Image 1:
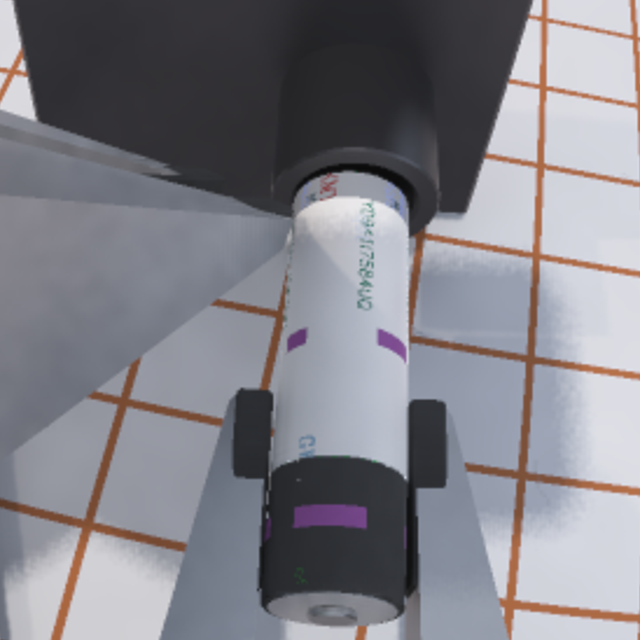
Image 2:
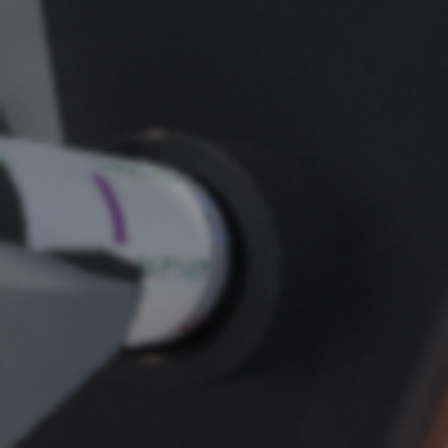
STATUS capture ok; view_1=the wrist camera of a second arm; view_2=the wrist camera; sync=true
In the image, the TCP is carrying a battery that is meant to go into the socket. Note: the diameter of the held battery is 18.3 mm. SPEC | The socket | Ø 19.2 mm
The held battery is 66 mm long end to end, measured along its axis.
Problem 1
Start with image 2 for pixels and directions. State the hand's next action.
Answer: Move the battery 1.0 mm down in the image. Then slide it straight in.
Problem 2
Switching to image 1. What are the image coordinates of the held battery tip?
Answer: (350, 207)
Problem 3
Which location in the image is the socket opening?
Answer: (355, 203)
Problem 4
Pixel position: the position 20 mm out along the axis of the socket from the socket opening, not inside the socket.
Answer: (353, 310)
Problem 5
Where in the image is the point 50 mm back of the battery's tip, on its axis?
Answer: (337, 503)
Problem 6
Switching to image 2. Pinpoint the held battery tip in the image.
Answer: (144, 254)
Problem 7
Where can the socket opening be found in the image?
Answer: (153, 263)
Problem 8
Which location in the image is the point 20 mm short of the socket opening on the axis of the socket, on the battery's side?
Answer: (76, 266)
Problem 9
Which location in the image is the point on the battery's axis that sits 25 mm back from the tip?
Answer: (42, 247)
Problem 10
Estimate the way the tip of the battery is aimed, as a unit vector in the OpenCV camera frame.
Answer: [0.38, 0.06, 0.92]
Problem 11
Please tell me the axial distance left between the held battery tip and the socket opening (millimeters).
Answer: 1.3 mm
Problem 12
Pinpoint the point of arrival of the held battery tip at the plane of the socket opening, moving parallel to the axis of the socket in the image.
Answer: (149, 254)
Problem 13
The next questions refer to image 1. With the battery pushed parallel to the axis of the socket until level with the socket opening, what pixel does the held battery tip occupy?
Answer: (350, 200)
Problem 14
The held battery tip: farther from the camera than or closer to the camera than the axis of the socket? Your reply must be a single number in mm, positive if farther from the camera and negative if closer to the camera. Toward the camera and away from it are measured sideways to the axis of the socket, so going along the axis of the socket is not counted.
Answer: -0.8
